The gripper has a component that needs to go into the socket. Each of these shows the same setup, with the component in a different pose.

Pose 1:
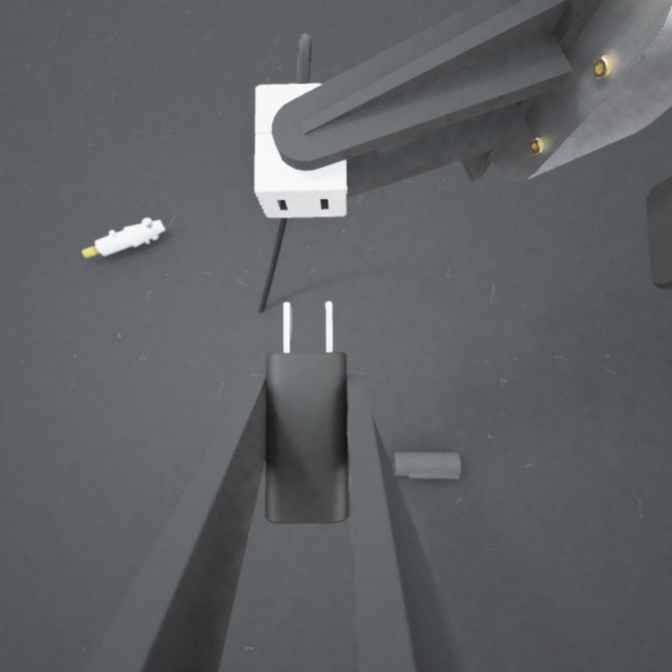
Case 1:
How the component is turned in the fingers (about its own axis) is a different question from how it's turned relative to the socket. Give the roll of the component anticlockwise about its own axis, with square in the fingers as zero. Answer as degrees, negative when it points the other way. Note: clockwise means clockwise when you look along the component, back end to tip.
0
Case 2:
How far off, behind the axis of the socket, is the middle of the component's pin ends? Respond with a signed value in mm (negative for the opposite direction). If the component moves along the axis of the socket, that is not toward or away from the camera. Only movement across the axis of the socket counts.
5.7
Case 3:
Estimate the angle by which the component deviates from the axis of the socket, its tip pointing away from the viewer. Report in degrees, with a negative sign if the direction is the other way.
0
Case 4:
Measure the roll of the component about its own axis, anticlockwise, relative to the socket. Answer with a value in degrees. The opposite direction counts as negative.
0
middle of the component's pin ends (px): (308, 303)

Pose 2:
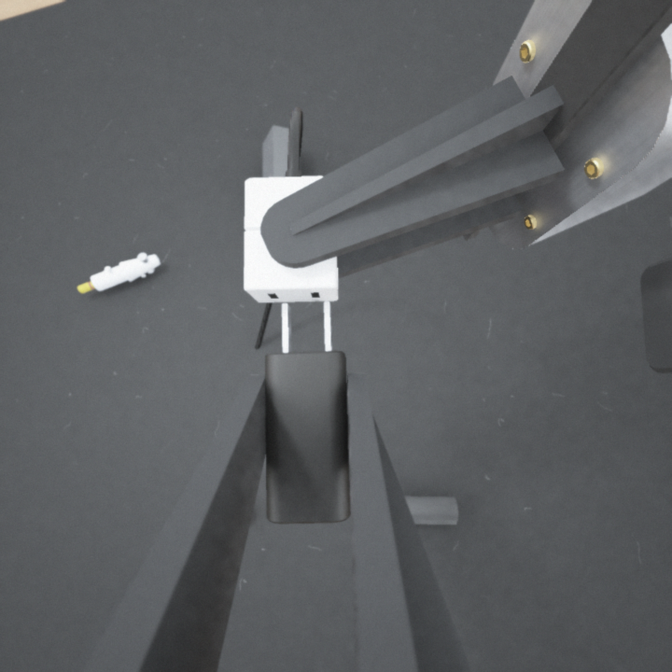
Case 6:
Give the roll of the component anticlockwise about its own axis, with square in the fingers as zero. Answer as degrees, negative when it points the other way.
2
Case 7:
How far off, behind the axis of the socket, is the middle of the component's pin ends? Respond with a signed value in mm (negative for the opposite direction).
3.8
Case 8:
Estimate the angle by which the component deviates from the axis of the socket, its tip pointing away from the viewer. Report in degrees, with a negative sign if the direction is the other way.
1
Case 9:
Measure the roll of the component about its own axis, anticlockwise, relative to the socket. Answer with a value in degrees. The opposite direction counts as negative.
2
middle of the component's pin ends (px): (306, 303)

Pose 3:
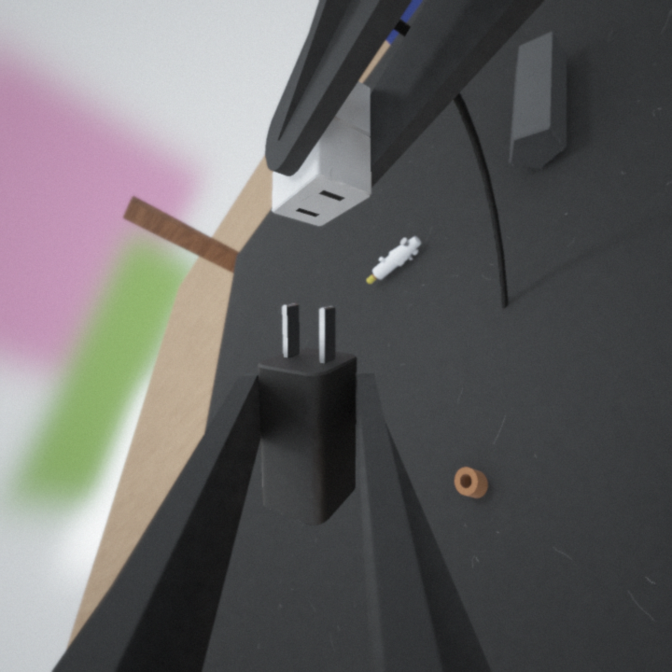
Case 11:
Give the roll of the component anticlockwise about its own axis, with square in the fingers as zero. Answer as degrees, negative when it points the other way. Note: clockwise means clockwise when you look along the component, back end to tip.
29
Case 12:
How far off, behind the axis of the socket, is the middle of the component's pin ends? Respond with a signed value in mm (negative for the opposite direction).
4.4
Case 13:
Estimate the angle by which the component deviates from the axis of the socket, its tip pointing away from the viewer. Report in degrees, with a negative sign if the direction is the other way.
-18
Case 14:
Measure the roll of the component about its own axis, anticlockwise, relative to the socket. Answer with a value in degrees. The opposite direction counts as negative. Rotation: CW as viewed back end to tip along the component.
-25
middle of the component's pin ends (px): (308, 305)

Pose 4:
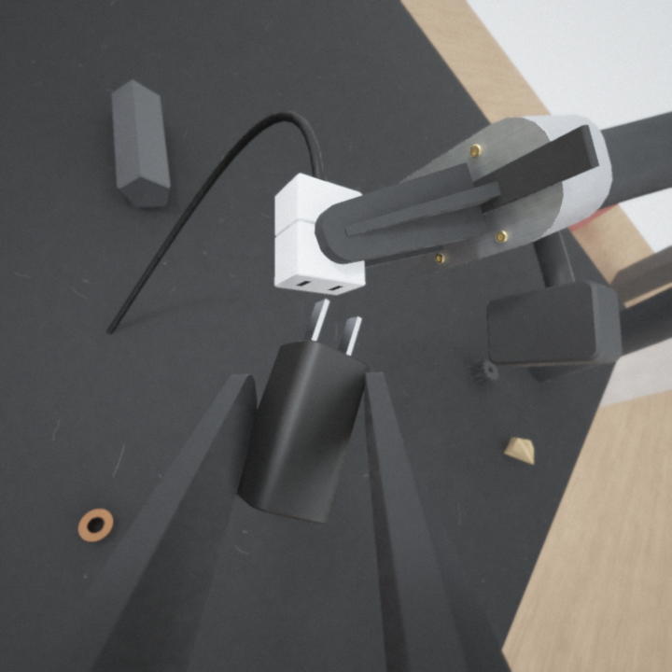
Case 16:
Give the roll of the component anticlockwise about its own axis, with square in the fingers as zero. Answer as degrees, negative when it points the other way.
-34
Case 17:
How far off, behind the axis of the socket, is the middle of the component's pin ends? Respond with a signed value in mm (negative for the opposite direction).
-6.3
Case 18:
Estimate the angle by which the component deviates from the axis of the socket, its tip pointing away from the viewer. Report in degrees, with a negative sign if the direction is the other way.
10
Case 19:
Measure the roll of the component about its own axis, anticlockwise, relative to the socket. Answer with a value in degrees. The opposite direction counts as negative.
3
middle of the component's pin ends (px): (339, 309)

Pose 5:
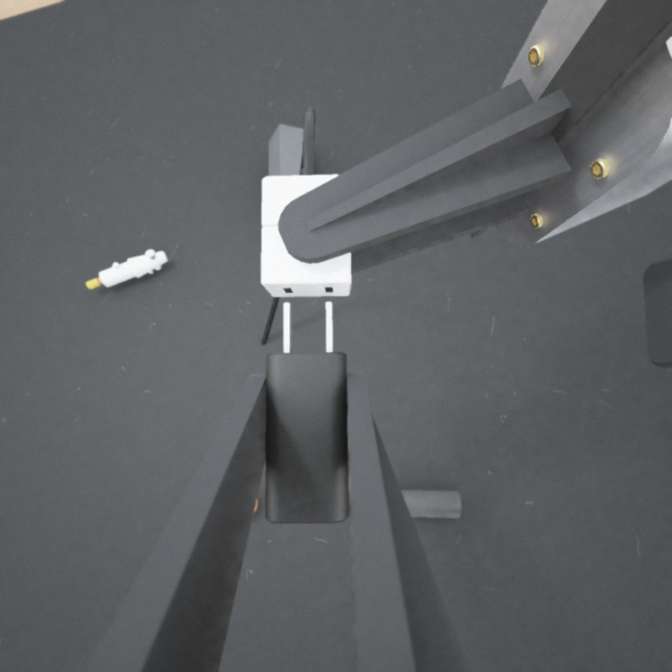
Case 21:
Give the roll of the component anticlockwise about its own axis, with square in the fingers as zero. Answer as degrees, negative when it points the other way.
0
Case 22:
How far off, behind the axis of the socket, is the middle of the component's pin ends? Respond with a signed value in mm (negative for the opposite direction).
0.0
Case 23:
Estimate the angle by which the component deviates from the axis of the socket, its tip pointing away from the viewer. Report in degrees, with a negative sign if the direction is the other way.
0
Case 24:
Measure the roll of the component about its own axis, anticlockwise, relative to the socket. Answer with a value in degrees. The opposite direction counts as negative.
0
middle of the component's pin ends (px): (308, 303)

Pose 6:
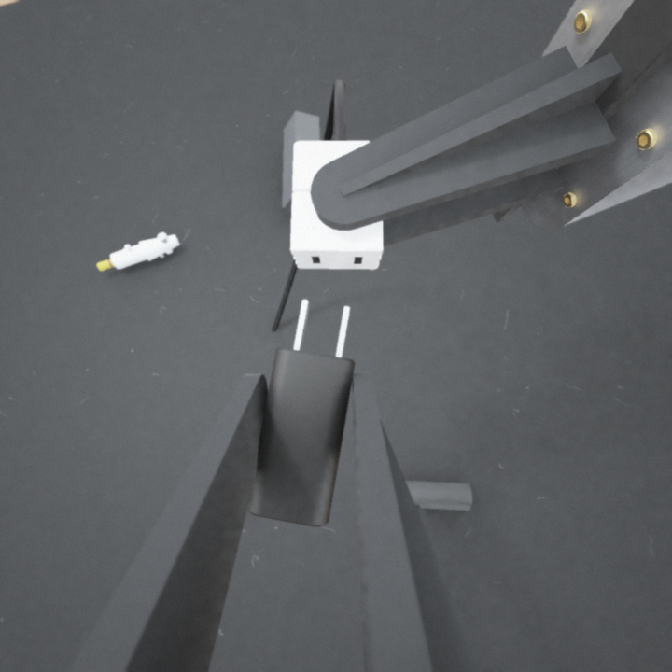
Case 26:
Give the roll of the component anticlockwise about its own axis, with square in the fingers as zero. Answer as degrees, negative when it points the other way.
0
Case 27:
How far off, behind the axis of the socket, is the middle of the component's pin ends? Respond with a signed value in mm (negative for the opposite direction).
4.1
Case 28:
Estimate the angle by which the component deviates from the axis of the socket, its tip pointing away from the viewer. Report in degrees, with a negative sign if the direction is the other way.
-1
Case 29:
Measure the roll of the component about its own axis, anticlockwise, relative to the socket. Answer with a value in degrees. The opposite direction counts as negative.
0
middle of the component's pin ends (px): (326, 304)

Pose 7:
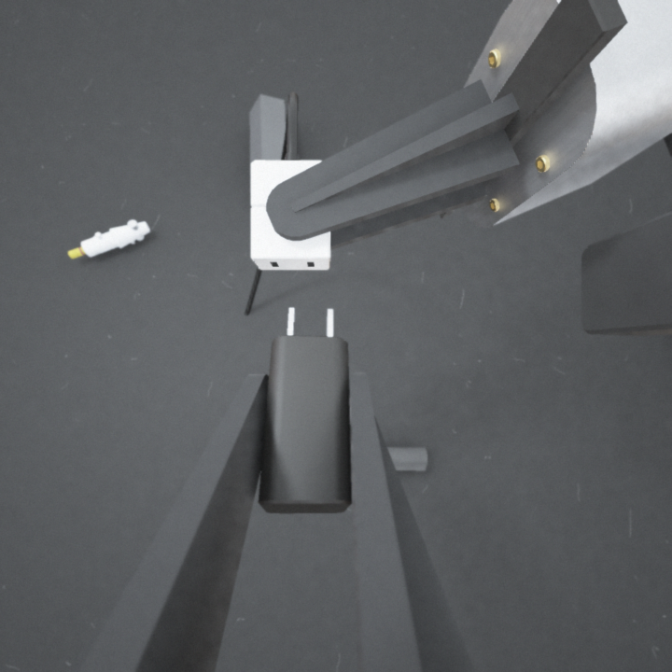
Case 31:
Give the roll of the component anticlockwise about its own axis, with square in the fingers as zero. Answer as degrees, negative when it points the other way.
-6
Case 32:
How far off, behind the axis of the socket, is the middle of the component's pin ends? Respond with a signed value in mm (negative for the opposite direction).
-5.5
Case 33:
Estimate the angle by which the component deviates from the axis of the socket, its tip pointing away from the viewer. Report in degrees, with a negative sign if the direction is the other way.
27
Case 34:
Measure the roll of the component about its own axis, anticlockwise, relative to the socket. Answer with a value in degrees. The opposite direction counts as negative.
-3
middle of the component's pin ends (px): (311, 312)

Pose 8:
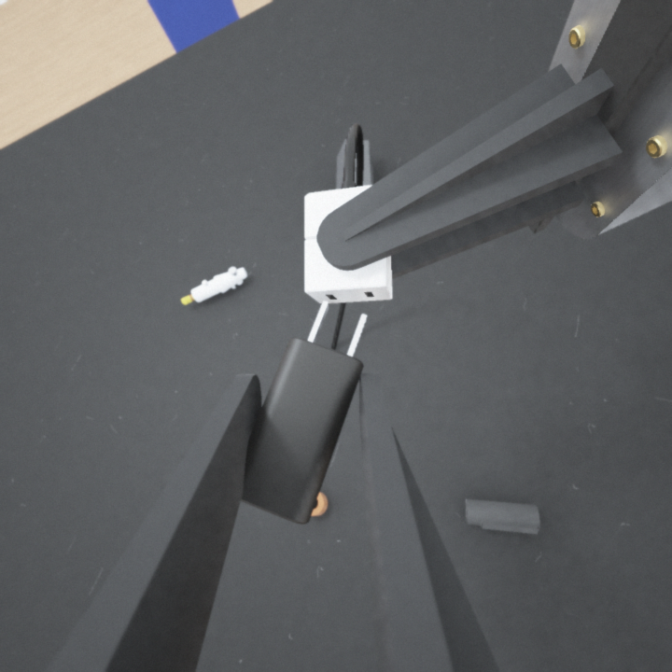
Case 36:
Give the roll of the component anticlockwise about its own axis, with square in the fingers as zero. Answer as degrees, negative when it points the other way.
-1
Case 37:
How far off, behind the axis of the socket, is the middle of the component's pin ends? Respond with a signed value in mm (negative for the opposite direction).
-3.2
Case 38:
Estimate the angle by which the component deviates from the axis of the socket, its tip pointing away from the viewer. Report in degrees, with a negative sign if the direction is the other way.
8
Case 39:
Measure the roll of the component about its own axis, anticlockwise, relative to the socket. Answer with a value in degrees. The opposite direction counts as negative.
-13
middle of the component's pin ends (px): (345, 310)
